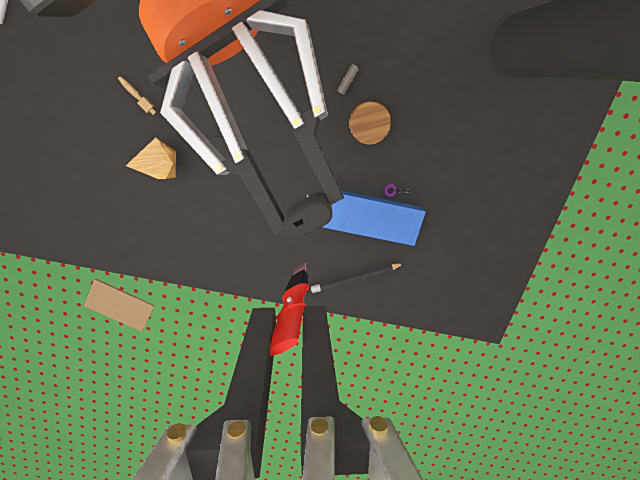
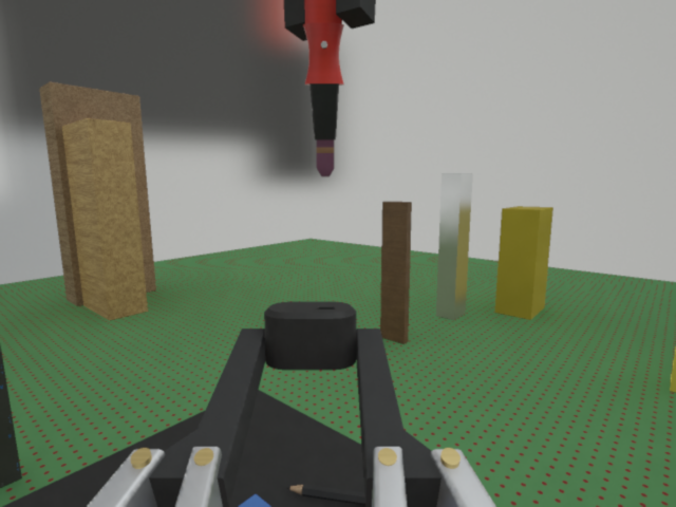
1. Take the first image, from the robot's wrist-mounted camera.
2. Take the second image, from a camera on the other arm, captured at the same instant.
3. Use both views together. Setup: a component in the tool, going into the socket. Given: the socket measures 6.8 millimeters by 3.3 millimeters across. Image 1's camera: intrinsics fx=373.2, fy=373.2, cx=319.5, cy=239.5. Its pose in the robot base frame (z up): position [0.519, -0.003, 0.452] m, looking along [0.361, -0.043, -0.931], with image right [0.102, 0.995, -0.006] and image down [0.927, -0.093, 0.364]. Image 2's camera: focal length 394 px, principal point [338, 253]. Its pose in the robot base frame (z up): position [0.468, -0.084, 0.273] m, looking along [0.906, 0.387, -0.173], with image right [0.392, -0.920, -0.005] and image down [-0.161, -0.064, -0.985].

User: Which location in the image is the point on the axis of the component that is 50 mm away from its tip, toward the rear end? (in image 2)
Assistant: [323, 23]

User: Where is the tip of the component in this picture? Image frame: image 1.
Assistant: [302, 266]

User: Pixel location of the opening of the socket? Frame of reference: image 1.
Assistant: [298, 223]

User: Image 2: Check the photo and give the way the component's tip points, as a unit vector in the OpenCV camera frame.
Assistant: [0.00, 0.97, 0.25]

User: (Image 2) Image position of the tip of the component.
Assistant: [325, 176]

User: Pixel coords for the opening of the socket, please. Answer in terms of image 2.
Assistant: [325, 307]

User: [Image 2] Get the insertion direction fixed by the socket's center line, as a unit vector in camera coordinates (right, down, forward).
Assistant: [0.00, 0.99, 0.15]

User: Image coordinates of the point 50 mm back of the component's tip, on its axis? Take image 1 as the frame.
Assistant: [290, 313]

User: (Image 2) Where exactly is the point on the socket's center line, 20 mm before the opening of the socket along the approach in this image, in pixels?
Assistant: [325, 253]

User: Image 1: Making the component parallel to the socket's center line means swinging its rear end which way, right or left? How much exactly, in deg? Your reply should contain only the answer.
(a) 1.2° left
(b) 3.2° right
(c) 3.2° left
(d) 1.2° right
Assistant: b

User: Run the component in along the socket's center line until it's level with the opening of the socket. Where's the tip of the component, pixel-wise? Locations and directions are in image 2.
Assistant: [326, 302]

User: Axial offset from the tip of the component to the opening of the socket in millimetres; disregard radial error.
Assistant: 46.9 mm

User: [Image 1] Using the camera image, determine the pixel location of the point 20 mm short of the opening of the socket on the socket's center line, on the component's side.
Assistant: [297, 235]

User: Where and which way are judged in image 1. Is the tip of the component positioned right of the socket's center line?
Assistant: yes

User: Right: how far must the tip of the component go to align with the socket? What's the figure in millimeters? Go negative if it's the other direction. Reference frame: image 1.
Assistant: -4.6

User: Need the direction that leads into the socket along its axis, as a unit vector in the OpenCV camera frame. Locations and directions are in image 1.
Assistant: [0.00, -0.39, 0.92]

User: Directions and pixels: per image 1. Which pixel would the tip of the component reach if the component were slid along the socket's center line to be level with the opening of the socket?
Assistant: [305, 233]

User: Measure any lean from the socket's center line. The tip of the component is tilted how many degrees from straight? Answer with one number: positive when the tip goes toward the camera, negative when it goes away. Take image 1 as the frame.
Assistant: -4.7°

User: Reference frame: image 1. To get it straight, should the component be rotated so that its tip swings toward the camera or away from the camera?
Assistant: Toward the camera

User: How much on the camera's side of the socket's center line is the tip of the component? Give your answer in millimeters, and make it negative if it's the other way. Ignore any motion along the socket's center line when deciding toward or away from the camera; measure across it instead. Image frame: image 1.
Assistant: -6.1

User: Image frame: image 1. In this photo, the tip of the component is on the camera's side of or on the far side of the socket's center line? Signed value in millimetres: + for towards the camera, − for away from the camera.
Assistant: -6.1
